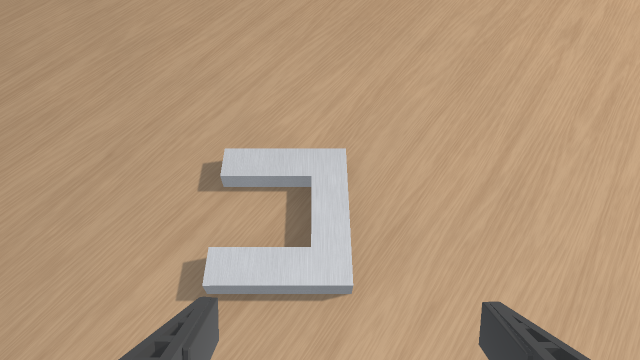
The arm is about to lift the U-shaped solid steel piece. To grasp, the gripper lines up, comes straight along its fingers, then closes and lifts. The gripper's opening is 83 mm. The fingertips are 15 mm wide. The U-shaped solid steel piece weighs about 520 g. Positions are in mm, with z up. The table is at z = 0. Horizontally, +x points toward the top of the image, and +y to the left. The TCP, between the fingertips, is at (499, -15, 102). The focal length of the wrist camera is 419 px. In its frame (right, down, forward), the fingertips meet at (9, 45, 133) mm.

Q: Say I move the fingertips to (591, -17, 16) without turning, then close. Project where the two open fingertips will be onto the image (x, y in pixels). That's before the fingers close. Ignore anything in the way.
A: (269, 212) and (405, 214)

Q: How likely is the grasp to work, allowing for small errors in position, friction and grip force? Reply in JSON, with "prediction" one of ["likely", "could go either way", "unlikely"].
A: {"prediction": "could go either way"}
